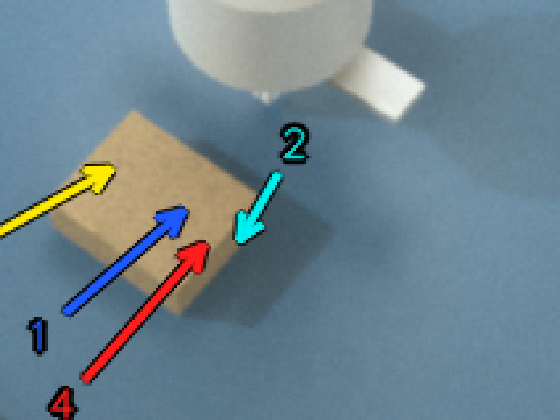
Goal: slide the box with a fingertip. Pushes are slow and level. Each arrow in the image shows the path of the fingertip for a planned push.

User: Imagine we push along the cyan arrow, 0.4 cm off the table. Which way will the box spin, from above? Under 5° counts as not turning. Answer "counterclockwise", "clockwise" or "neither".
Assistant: clockwise
